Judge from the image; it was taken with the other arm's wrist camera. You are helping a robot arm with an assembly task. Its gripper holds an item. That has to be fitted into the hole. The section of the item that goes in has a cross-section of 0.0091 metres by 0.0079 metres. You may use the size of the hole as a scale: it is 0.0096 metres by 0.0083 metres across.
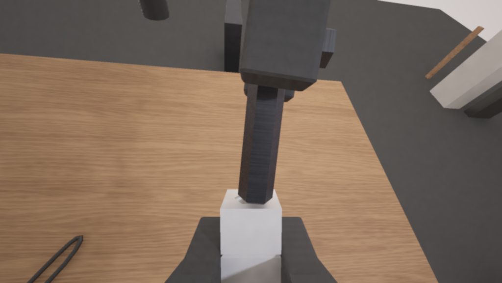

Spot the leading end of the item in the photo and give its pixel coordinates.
[254, 198]

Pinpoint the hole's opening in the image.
[250, 197]

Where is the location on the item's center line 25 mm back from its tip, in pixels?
[265, 100]

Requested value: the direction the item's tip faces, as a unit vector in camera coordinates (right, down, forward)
[-0.10, 0.99, 0.11]

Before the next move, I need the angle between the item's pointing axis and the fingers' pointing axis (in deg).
3.2°

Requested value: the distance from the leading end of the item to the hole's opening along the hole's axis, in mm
2 mm

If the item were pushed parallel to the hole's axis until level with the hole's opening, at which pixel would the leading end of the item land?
[254, 205]

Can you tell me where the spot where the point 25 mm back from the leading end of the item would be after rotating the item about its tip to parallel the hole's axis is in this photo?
[255, 100]

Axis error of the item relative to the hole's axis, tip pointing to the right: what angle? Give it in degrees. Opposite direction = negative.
-5.8

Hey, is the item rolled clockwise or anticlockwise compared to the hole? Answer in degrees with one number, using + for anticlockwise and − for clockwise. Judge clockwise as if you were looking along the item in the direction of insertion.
0.0

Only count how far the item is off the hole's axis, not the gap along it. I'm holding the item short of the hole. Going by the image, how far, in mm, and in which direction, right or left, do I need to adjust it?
1 mm, left

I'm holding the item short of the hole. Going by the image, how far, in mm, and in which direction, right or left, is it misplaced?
1 mm, right

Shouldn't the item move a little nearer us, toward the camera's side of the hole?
No

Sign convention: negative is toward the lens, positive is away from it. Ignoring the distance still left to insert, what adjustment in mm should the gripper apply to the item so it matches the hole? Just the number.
5
